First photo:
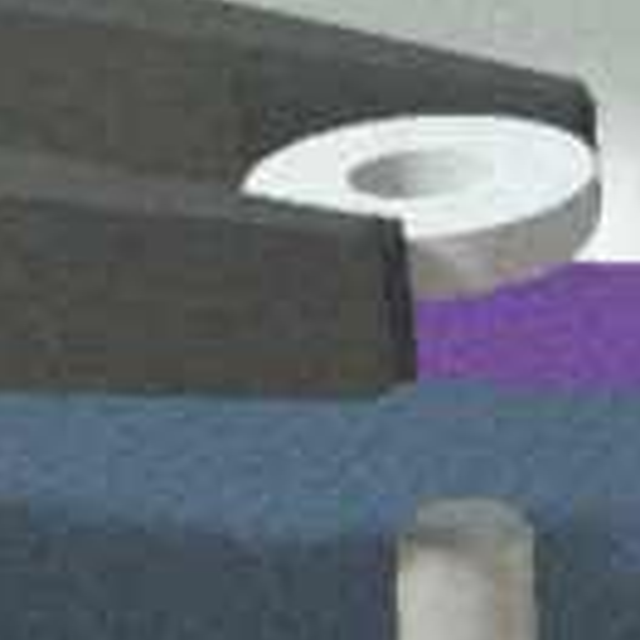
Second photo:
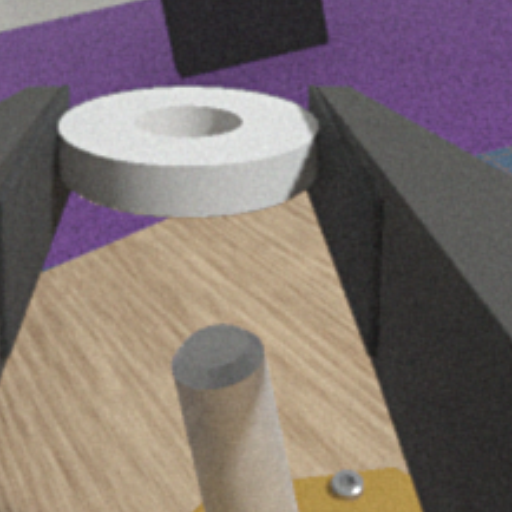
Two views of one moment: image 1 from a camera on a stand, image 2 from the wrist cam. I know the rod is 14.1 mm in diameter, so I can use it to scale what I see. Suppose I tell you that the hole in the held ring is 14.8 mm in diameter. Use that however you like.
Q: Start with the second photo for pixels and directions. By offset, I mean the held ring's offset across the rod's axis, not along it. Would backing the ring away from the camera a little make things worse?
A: No

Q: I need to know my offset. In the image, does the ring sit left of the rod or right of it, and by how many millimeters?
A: Right of it, 1.7 mm

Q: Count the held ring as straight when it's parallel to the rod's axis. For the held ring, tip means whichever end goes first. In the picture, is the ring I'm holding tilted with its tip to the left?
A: Yes

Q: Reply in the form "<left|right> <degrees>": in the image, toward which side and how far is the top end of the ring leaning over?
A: right 12

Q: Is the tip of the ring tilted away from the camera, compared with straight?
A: No

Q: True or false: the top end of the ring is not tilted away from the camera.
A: False
